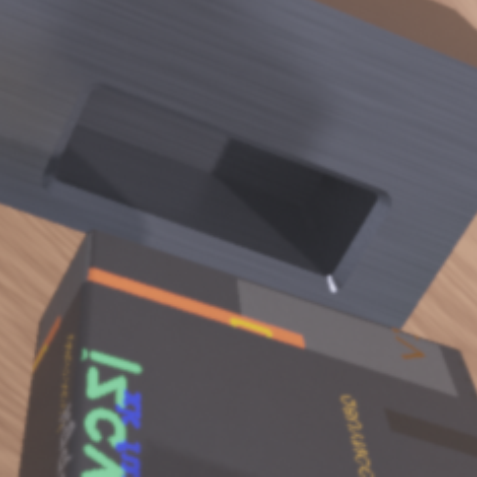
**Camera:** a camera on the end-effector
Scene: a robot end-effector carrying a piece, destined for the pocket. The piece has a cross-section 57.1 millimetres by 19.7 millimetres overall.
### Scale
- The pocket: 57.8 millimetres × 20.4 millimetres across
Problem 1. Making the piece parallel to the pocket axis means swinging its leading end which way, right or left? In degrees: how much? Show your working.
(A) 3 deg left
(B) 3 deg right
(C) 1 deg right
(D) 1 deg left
Leading end at [252, 338]
10 mm back along its center line: [261, 402]
If it were straight, that would be at [264, 394]
The difference has a component of 3.8 px left
At about 7.78 px/mm, that's 3.8 / 7.78 = 0.5 mm
Its rear end leans asin(0.5 / 10) = 3° that way, so its leading end points right
Answer: A
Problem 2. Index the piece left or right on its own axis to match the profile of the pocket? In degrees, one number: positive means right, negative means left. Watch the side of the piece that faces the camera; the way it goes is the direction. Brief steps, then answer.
Across its leading end, its midline runs from [61, 277] to [427, 394]
Matched to the pocket, that would run from [61, 277] to [427, 394]
So it's rolled about 0°
Answer: 0
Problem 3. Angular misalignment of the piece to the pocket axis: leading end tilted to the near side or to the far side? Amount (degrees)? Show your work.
If it were straight, the piece would be seen about 43° from end-on
It's seen about 50° from end-on
Its rear end leans 50 - 43 = 7° to the far side, so its leading end points to the near side
Answer: Near side, 7 deg
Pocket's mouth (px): [218, 192]
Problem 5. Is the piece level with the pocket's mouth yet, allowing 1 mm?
No
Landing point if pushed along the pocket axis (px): [221, 190]
